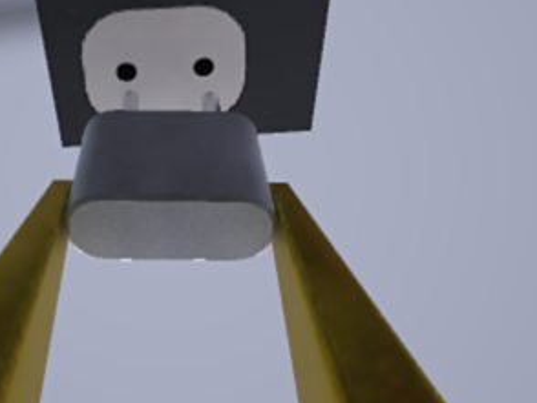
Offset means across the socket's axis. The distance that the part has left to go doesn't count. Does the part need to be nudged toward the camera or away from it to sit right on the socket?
Toward it

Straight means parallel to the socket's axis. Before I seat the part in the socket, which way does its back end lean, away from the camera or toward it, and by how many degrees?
Toward the camera, by 3 degrees.

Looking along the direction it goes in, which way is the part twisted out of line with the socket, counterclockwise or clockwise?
It's twisted 3° clockwise out of line.

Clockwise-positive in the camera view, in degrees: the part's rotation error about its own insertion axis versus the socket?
3°

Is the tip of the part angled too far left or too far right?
Too far right

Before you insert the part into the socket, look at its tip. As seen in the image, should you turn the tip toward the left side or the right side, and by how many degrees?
The left side, 4 degrees

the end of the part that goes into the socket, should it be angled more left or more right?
left
